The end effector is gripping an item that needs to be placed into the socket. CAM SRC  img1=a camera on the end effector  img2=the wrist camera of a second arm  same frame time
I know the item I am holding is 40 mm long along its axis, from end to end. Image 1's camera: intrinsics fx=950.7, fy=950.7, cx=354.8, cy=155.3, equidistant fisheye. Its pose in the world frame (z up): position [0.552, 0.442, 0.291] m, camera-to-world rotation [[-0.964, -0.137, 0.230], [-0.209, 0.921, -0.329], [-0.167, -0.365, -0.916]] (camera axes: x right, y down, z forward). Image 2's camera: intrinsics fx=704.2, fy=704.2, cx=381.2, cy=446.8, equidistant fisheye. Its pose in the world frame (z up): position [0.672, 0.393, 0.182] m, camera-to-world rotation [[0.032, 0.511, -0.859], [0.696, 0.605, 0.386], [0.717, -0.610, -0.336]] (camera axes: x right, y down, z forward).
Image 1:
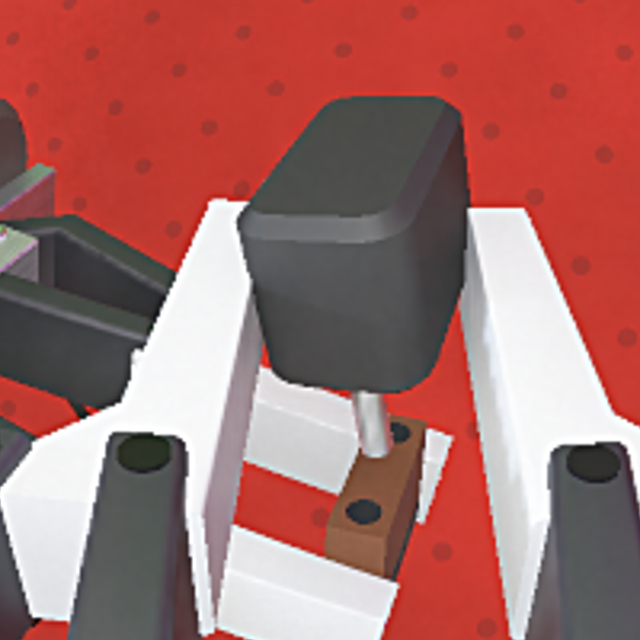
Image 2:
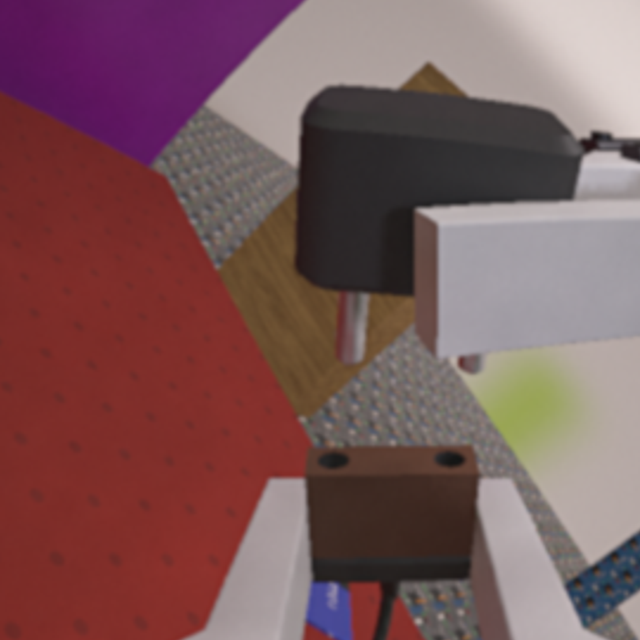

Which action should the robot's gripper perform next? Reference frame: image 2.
Swing the item's rear end 5° to the left and 9° further from the camera, pivoting on its tip. Shift the item 2.6 mm to the left and 2.4 mm nearer to the camera. Then push it straight in.

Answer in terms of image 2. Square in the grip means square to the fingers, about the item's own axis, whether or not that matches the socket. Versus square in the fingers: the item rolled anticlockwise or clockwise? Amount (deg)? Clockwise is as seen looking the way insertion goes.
16° clockwise

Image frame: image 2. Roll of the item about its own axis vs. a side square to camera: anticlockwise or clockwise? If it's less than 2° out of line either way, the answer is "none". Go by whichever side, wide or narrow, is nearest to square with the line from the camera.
anticlockwise
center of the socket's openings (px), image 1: [380, 470]
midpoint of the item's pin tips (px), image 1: [395, 402]
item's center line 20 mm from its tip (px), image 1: [377, 287]
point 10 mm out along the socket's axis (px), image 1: [383, 421]
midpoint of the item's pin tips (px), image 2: [409, 363]
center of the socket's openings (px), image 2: [391, 459]
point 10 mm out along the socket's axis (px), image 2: [392, 405]
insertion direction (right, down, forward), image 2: [0.00, 0.86, 0.51]
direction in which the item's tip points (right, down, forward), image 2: [-0.09, 0.76, 0.64]
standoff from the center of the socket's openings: 16.2 mm
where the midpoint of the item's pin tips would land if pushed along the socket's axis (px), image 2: [407, 452]
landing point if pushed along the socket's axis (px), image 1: [389, 484]

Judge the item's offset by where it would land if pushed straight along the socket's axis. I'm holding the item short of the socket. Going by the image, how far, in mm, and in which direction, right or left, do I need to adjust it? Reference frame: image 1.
1.6 mm, left

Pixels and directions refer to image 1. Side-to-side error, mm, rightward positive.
1.6 mm

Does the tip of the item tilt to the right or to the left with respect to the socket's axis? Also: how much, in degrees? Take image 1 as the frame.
10° right

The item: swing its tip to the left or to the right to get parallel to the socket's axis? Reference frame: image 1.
left
